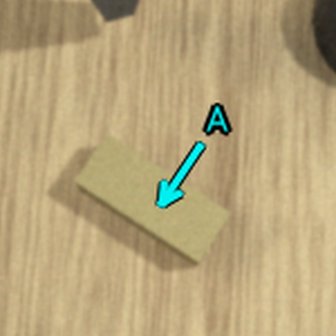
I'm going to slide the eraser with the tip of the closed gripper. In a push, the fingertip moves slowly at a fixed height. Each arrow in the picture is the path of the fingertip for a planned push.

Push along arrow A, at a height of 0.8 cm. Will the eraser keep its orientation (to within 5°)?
No.
